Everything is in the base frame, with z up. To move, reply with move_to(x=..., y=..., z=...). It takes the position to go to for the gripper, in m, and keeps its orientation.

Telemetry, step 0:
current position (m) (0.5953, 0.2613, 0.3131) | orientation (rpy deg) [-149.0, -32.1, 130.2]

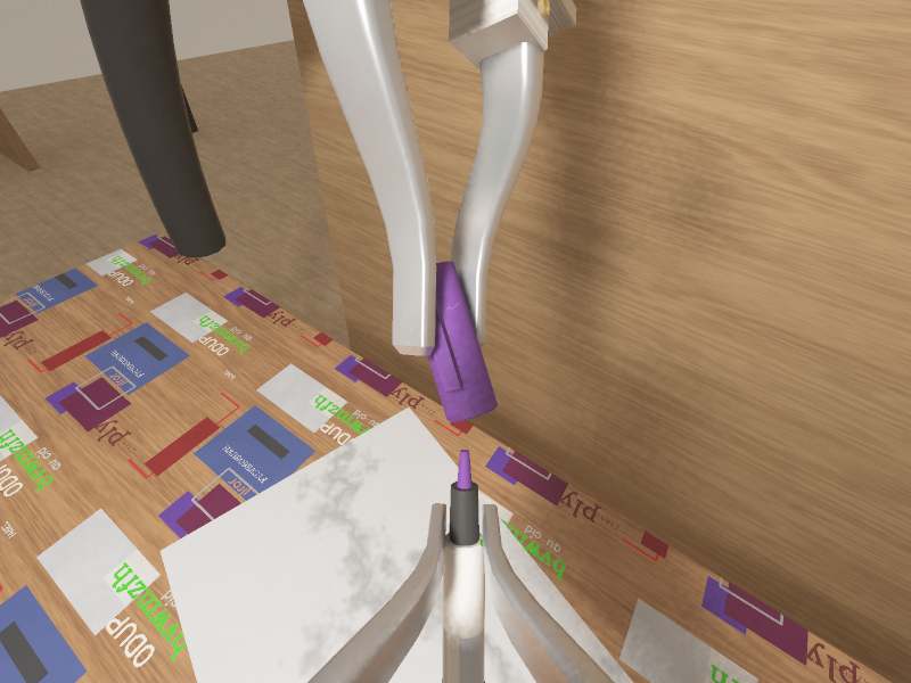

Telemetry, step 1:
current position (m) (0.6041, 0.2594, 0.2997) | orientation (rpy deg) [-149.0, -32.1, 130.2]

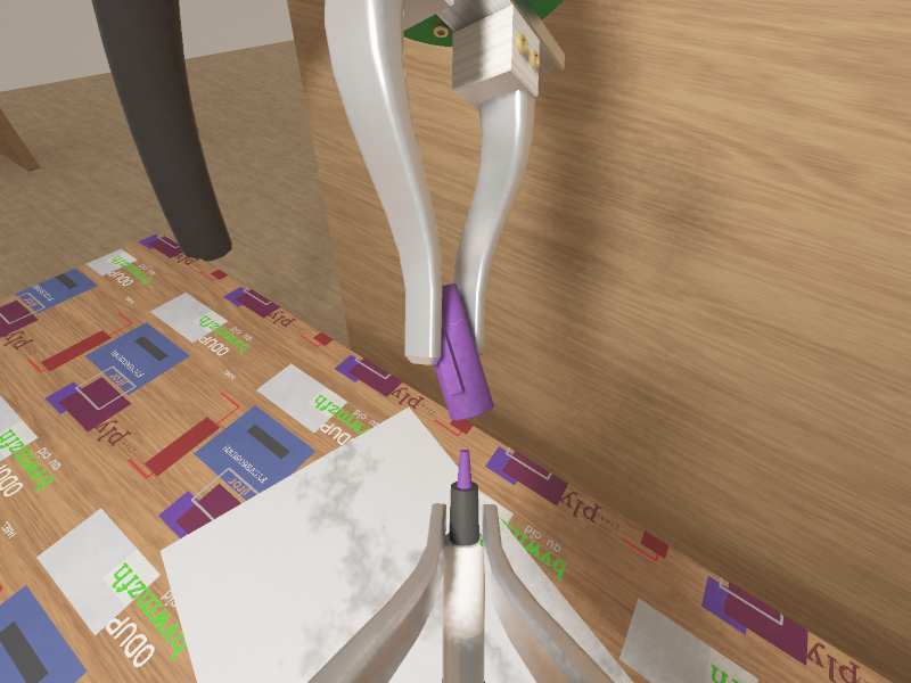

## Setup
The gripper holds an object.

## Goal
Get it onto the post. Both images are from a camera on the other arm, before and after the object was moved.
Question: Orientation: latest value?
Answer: [-149.0, -32.1, 130.2]
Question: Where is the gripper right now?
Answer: (0.6041, 0.2594, 0.2997)
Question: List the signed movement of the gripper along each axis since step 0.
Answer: (0.0088, -0.0019, -0.0134)
